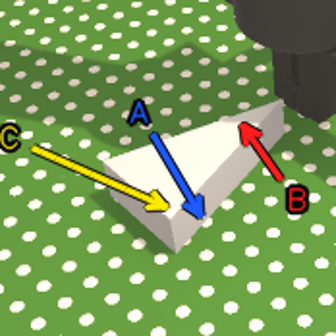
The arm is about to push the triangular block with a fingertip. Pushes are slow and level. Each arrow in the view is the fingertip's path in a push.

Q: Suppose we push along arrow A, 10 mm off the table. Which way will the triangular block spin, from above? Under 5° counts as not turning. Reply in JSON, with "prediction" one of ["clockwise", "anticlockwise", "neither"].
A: {"prediction": "anticlockwise"}
